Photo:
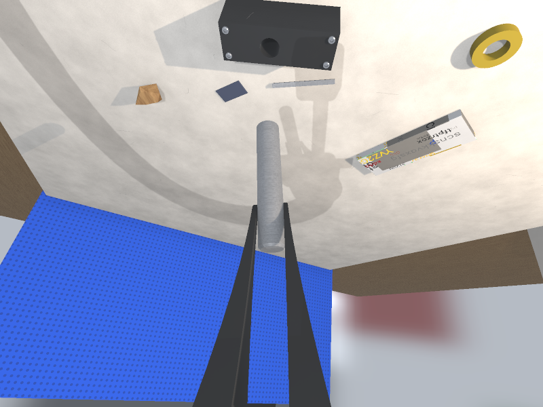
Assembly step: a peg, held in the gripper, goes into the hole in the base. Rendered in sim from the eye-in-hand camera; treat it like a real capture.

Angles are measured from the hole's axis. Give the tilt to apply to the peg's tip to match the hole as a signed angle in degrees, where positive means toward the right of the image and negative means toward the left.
+9°
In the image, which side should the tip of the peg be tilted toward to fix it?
Right
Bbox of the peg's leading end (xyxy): [258, 120, 276, 133]
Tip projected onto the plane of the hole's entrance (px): (280, 48)
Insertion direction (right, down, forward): [0.12, -0.89, 0.44]
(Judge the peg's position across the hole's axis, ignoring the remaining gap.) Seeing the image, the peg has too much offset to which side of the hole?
The right
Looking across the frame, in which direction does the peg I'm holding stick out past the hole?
To the right.
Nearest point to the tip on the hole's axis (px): (254, 126)
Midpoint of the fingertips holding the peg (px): (270, 206)
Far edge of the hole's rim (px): (268, 57)
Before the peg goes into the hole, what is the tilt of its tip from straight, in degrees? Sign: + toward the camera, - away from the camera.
-2°
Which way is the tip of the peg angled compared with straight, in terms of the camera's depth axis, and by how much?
Away from the camera, 2°
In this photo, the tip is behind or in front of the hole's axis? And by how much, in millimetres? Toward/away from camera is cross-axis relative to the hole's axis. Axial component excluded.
In front, 1.7 mm
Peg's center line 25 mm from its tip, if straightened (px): (262, 155)
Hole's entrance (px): (269, 48)
